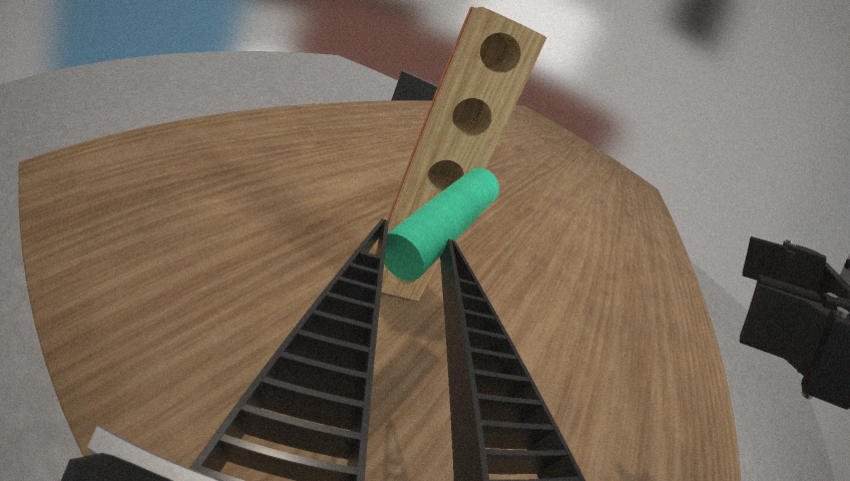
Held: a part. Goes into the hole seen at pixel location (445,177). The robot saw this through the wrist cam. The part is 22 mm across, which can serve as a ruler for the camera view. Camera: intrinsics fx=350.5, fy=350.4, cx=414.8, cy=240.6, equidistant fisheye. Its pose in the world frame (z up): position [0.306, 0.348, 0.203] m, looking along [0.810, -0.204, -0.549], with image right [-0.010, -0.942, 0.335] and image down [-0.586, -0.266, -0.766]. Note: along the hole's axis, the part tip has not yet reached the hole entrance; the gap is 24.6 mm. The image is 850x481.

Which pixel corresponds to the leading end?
(481, 185)
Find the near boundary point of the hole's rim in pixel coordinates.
(440, 160)
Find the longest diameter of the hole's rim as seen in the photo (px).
37
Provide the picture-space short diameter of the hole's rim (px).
33
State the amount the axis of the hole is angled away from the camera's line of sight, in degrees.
25.9
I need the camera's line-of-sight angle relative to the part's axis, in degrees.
31.8
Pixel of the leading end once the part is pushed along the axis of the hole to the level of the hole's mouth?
(474, 168)
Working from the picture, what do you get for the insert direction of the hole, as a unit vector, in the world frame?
[1.00, 0.00, 0.00]
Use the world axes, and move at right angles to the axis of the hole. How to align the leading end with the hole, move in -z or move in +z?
-z
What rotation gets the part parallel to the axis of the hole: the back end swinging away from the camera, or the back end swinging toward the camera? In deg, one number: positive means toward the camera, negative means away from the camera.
-13.2
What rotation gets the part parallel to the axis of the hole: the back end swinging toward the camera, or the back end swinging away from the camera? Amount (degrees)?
13.2° away
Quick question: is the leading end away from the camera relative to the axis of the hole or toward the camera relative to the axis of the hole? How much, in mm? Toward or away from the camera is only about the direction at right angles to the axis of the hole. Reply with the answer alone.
0.4 mm toward
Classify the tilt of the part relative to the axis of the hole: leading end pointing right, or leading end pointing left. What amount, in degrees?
30.9° right
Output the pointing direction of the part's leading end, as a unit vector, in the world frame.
[0.84, -0.53, 0.16]
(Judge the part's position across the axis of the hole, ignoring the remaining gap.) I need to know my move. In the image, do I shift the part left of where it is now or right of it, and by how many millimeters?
Left of it, 19.2 mm
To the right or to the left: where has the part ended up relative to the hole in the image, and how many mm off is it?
To the right, 19.2 mm
